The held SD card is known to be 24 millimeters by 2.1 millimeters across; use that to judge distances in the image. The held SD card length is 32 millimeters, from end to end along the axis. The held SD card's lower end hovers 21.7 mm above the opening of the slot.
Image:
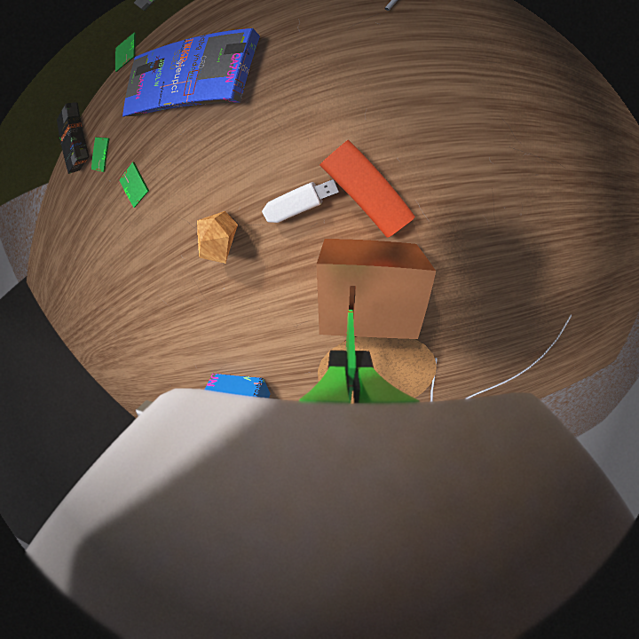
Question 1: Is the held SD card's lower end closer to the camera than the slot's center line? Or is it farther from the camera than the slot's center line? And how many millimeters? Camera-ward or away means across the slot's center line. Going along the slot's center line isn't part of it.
Closer, 0.9 mm
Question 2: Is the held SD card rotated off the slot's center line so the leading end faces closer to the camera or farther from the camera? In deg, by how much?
Closer, 1°
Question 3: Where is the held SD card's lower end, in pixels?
(349, 330)
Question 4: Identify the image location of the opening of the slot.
(351, 306)
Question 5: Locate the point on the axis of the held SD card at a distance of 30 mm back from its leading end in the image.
(350, 383)
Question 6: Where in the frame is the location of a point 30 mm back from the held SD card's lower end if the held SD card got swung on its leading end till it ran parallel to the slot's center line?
(347, 382)
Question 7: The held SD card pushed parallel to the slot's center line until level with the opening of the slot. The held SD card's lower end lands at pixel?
(349, 304)
